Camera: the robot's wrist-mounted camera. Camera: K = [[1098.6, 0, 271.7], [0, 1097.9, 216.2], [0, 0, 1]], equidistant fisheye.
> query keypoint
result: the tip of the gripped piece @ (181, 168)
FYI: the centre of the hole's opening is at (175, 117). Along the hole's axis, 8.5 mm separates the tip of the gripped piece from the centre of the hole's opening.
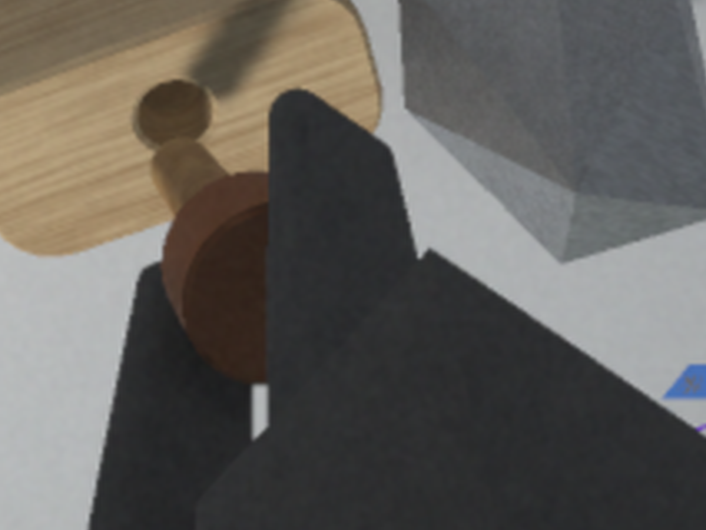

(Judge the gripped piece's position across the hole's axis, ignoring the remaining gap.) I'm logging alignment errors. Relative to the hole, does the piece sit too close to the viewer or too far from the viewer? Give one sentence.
It sits too far from the viewer.

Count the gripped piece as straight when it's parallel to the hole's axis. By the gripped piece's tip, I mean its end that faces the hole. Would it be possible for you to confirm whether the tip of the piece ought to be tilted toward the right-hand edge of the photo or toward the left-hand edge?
It ought to be tilted toward the right-hand edge.

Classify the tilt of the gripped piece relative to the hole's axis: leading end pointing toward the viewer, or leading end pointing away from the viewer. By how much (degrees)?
15° away

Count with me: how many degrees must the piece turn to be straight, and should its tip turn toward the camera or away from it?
15 degrees, toward the camera.

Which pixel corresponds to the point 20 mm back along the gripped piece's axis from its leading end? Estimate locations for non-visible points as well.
(223, 224)

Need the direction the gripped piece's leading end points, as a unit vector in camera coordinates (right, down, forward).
[-0.26, -0.28, 0.92]

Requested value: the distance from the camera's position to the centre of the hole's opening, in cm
12.1 cm

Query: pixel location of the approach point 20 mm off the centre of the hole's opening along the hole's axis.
(196, 214)

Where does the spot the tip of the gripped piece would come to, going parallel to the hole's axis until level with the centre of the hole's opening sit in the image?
(173, 129)
